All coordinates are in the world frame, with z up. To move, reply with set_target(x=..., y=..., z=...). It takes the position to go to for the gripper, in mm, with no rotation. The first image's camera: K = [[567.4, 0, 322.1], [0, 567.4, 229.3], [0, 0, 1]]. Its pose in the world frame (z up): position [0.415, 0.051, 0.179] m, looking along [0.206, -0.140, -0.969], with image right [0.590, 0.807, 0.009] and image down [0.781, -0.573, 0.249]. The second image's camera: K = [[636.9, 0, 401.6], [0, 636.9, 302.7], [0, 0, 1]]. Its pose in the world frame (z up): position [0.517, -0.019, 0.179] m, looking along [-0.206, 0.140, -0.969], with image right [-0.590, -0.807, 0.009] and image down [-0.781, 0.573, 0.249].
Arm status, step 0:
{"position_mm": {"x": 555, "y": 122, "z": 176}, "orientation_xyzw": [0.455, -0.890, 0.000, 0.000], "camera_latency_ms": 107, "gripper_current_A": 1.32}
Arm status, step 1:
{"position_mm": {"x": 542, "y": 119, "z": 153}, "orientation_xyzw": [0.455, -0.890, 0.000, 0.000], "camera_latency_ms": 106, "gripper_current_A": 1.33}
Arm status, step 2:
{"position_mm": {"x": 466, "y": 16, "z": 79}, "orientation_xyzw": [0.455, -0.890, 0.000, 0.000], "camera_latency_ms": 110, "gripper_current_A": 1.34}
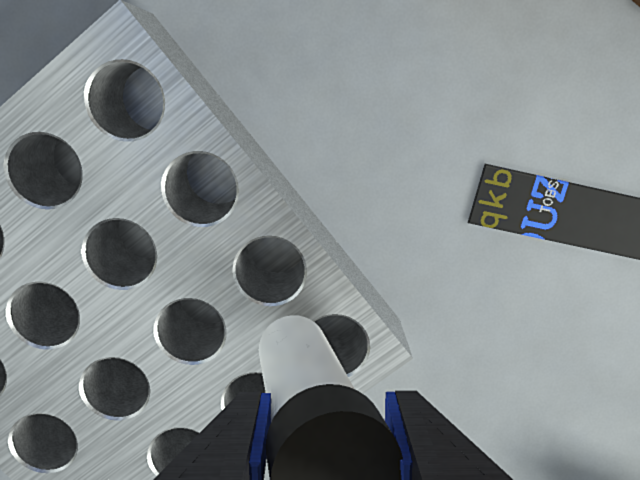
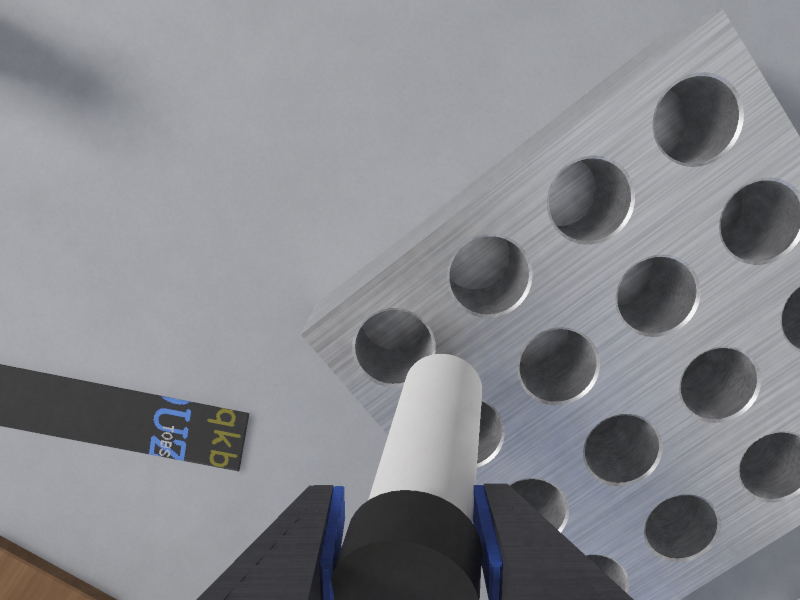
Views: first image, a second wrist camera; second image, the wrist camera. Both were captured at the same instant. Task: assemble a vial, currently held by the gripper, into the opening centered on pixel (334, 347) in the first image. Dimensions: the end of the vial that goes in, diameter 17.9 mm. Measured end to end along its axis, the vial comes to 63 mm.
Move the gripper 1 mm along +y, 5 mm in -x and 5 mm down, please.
set_target(x=461, y=17, z=74)
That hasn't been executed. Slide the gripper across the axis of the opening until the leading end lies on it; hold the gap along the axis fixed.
set_target(x=477, y=22, z=79)
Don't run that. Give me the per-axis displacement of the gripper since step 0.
{"x": -89, "y": -106, "z": -97}
